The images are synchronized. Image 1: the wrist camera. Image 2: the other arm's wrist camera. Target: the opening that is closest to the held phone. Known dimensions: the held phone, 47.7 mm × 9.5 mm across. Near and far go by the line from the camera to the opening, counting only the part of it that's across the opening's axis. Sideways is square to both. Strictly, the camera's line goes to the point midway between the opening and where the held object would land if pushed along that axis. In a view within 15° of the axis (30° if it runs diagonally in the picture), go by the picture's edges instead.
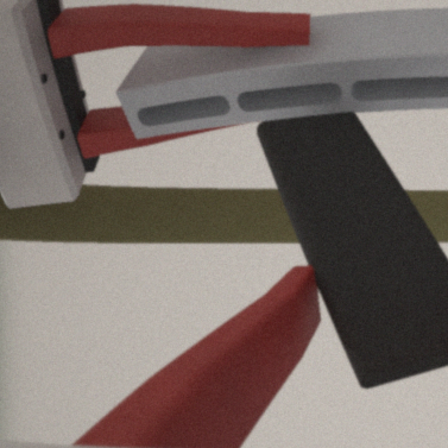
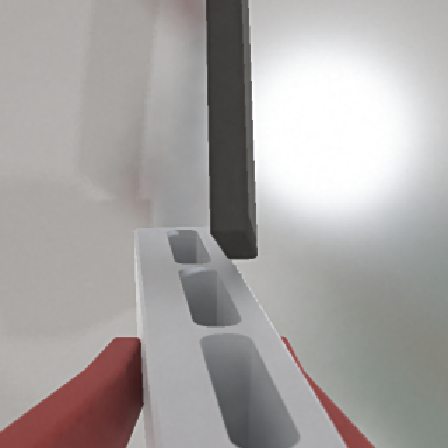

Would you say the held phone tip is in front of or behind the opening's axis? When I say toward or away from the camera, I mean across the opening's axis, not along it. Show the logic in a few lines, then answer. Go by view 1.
View 1: leading end at [307, 123], opening at [288, 97]
View 2: leading end at [236, 247], opening at [206, 293]
Let g be the gap along the axis, d the offset away from view 1's camera, and s the offset to the right in view 1
s ≈ 11.6 mm
In view 1 it looks 9.6 mm out along the axis: 0.57 g + 0.82 d - 0.03 s = 9.6
In view 2 it looks 12.5 mm out along the axis: 0.95 g - 0.08 d + 0.3 s = 12.5
Solving: g = 9.9 mm, d = 5.2 mm
Answer: Behind
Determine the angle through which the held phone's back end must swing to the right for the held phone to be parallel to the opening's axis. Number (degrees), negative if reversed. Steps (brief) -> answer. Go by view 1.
Leading end at [307, 123]
50 mm back along its center line: [341, 190]
If it were straight, that would be at [291, 198]
The difference has a component of 46.8 px to the right
At about 2.52 px/mm, that's 46.8 / 2.52 = 18.6 mm
Its back end leans asin(18.6 / 50) = 22° that way, so its leading end points to the left
Answer: -22
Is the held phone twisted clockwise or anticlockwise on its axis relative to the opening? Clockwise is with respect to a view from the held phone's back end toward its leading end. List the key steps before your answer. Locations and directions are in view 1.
Across its leading end, its midline runs from [257, 130] to [355, 118]
Matched to the opening, that would run from [259, 140] to [355, 108]
So it's rolled about 14° clockwise
Answer: Clockwise
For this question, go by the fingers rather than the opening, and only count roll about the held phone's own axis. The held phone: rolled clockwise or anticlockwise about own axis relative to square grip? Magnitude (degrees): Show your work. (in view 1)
Across its leading end, its midline runs from [257, 130] to [355, 118]
Square in the fingers, that would run from [259, 140] to [355, 108]
So it's rolled about 15° clockwise
Answer: 15° clockwise
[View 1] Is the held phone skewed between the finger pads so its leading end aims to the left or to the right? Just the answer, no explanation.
Left
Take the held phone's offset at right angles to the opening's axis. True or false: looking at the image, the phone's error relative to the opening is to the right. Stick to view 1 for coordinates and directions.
True
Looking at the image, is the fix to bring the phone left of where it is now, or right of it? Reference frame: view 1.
The fix is to bring it left.
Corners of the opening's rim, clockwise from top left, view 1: [235, 93], [340, 81], [343, 102], [240, 113]
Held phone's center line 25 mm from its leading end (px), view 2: [234, 160]
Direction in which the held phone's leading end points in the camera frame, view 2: [0.03, 1.00, 0.04]
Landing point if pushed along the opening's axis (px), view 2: [235, 282]
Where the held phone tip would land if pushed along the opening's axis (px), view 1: [310, 111]
